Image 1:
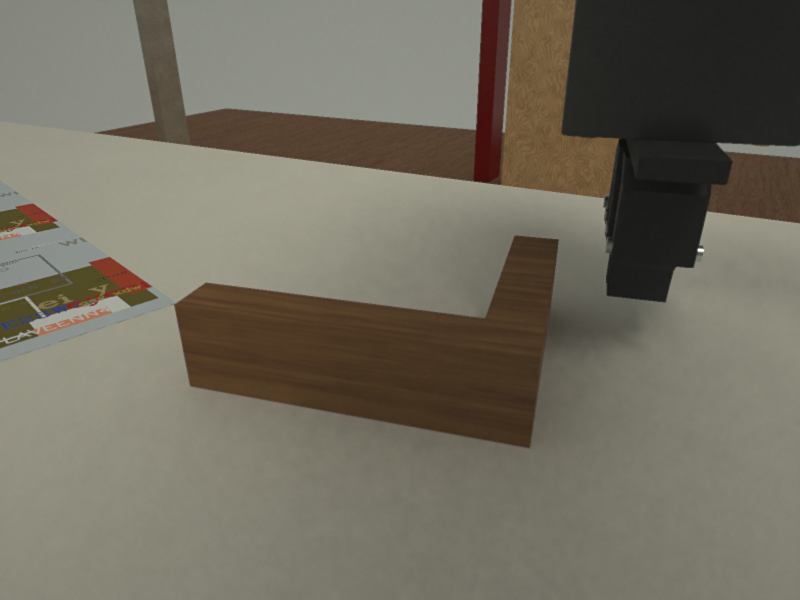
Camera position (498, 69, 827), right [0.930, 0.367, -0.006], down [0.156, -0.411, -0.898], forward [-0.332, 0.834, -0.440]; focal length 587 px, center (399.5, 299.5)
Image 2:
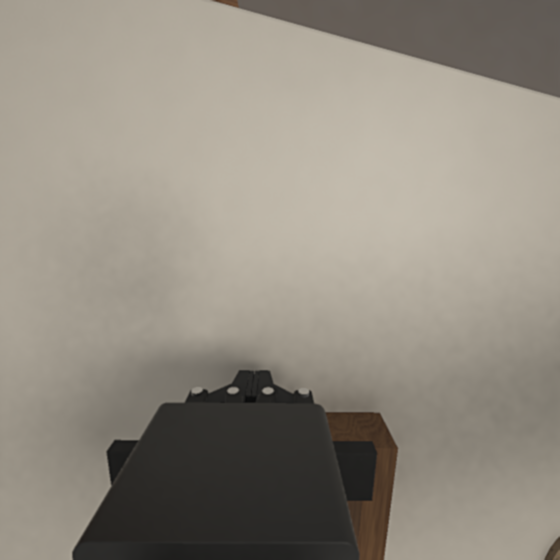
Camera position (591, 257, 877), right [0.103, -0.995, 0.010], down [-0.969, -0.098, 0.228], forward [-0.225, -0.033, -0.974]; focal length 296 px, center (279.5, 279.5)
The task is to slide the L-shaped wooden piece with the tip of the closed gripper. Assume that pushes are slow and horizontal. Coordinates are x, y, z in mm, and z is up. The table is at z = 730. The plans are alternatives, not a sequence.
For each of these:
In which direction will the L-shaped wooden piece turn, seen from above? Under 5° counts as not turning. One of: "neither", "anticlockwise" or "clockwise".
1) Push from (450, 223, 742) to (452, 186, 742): neither
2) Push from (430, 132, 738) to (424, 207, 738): clockwise
